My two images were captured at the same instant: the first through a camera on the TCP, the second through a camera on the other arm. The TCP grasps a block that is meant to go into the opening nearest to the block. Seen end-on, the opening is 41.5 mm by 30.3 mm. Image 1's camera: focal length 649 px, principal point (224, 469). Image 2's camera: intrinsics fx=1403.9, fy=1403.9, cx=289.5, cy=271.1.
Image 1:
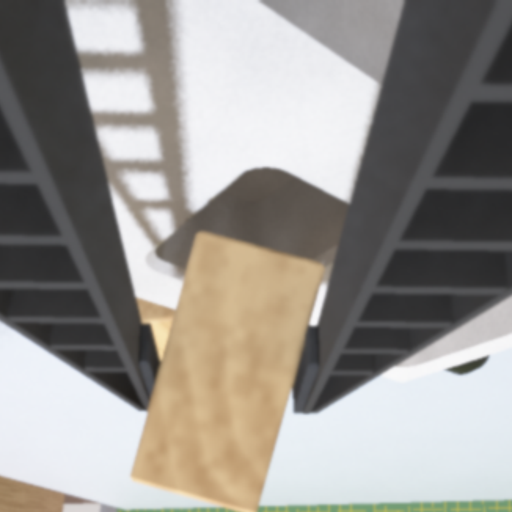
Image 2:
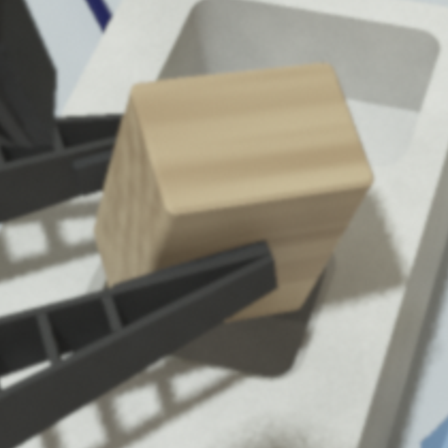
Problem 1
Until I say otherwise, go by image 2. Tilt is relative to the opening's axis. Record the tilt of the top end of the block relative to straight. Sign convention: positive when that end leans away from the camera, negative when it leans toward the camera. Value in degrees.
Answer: -12°

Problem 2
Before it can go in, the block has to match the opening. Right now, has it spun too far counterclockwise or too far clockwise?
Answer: counterclockwise

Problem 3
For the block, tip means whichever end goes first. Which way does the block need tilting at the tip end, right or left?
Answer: Right

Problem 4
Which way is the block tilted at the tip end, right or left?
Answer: Left

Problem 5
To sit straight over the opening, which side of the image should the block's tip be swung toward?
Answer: Right

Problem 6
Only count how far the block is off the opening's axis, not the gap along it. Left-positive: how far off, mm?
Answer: 1.1 mm
